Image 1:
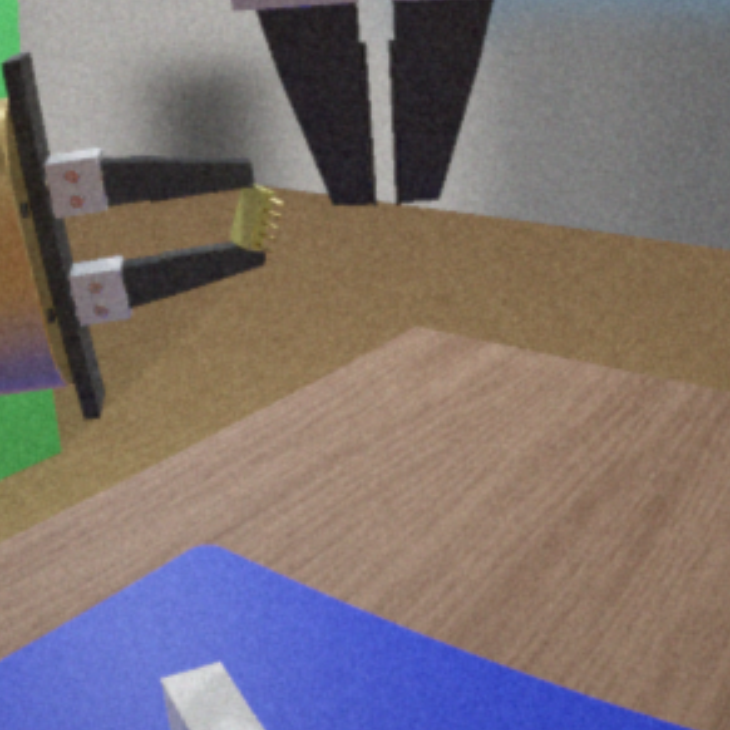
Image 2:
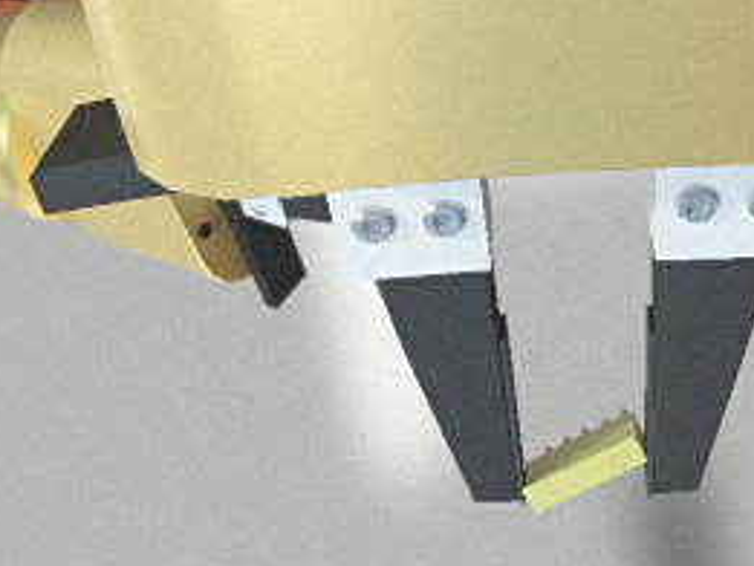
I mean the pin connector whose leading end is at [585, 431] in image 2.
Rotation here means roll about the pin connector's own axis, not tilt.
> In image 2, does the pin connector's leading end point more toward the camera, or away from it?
Away
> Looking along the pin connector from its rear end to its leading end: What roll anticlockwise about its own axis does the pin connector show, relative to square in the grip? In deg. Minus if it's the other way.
24
